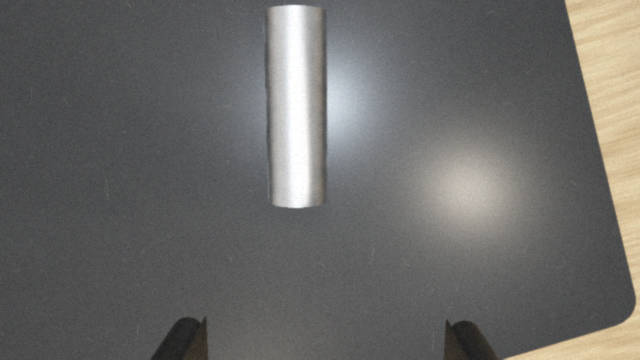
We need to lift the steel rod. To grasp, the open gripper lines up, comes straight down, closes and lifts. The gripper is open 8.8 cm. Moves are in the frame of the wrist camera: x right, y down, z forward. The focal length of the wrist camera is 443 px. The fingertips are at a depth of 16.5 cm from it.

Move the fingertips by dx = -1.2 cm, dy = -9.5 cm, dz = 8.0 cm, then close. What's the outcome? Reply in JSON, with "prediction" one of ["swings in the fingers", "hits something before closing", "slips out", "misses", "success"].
{"prediction": "slips out"}

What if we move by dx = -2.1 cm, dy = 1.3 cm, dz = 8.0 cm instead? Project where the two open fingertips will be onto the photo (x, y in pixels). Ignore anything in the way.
[206, 311] and [365, 313]

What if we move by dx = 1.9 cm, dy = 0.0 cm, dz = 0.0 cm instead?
[259, 341] and [496, 344]

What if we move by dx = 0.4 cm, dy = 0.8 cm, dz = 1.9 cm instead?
[227, 343] and [440, 345]

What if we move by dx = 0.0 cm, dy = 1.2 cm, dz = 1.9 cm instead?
[220, 353] and [432, 356]
